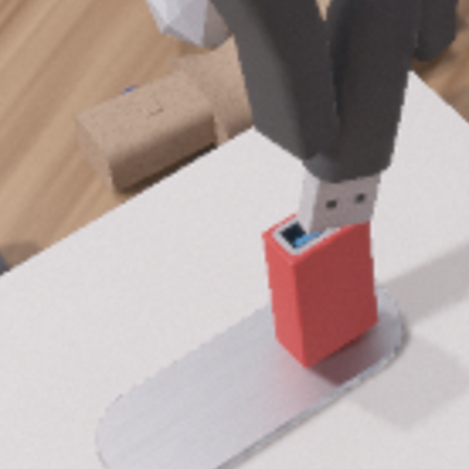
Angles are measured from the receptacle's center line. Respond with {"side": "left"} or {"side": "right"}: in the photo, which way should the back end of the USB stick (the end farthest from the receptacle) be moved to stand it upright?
{"side": "left"}
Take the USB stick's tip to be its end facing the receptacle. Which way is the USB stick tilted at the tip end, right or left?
Left
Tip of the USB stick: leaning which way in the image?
Left
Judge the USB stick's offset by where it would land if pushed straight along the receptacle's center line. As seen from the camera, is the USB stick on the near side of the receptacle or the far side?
near
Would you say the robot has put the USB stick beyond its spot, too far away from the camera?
No
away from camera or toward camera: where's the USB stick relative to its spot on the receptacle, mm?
toward camera, 18.9 mm
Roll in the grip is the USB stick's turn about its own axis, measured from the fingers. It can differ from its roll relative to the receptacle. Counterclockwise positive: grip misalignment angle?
-18.9°
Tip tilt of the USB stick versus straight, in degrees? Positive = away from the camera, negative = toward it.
-10.6°
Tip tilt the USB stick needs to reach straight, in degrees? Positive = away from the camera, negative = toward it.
+10.6°
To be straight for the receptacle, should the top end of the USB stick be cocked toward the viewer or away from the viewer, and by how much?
Toward the viewer, 10.6°
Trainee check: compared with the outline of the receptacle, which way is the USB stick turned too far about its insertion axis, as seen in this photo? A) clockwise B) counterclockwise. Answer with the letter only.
A
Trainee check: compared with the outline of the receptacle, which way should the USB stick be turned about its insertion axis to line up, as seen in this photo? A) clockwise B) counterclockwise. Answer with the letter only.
B
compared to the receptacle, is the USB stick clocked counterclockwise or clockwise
clockwise
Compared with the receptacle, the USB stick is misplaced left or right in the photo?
Right
